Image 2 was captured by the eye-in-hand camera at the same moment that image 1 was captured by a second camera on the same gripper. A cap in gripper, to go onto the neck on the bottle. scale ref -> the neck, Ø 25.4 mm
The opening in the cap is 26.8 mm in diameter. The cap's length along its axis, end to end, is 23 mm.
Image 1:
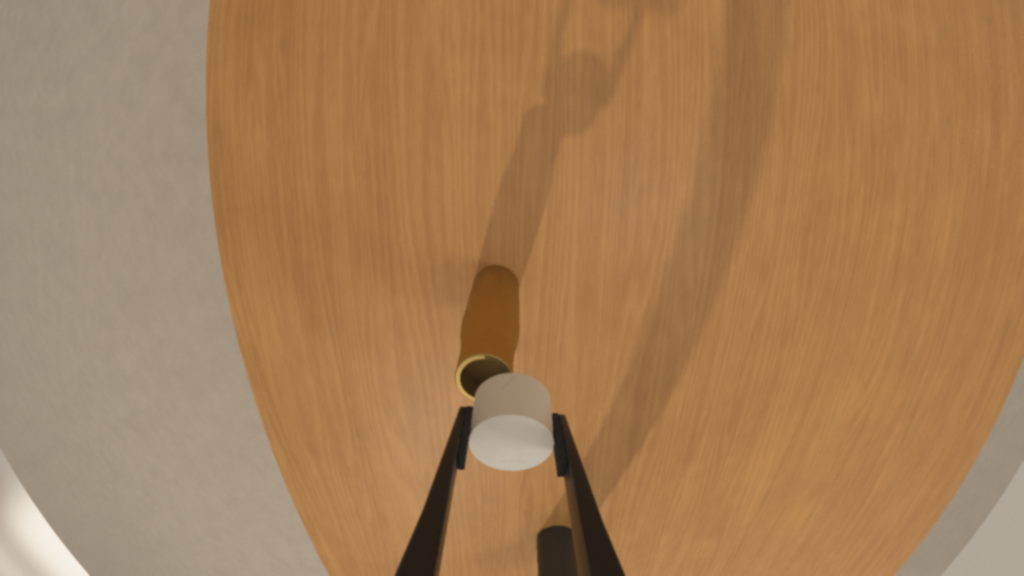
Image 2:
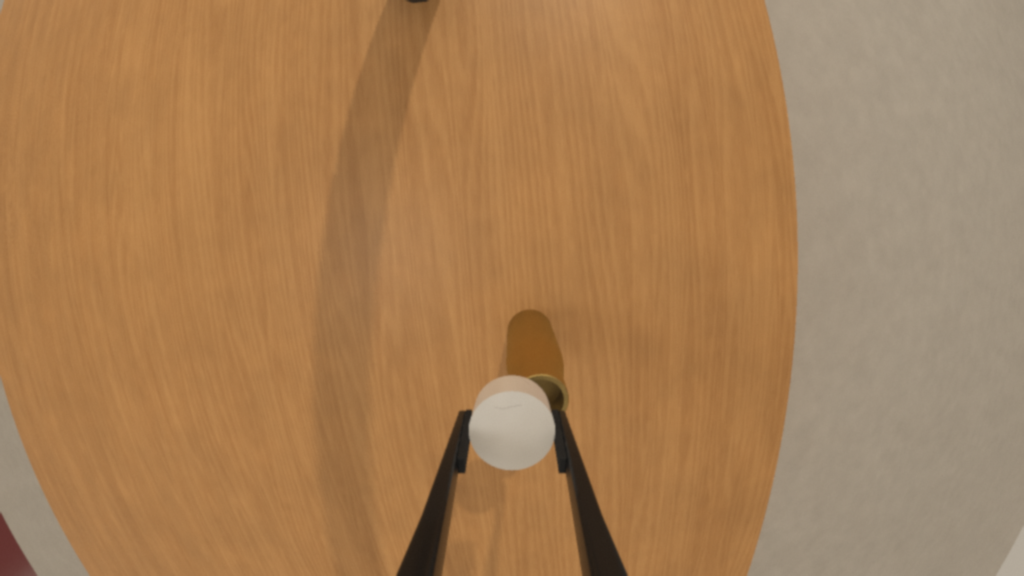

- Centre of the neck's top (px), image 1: (483, 380)
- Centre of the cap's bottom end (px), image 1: (512, 402)
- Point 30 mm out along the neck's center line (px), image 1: (478, 422)
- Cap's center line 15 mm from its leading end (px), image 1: (511, 428)
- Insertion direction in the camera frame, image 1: [0.01, -0.34, 0.94]
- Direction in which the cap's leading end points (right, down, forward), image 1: [0.02, -0.45, 0.89]
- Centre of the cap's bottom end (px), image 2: (512, 411)
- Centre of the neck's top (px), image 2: (540, 401)
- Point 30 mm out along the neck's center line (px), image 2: (545, 433)
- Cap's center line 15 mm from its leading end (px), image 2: (512, 424)
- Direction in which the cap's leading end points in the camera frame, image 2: [0.00, -0.03, 1.00]
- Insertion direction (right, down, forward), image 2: [0.00, -0.16, 0.99]
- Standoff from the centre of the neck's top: 12.8 mm
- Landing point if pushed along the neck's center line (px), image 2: (512, 398)
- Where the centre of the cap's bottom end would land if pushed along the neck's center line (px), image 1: (512, 385)

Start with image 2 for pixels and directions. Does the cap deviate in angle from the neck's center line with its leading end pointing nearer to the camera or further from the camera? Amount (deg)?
7° further

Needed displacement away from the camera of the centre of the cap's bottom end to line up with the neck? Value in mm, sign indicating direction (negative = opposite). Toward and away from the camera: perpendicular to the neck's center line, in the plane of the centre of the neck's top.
2.3

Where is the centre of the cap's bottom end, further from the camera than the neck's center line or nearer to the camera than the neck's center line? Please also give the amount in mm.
2.3 mm nearer

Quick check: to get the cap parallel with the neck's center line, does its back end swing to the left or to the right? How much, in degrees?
1° left

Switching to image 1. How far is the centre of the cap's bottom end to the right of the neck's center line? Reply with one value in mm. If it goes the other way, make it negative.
12.5

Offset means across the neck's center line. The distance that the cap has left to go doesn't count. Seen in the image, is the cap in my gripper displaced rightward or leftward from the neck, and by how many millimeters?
Rightward, 12.5 mm
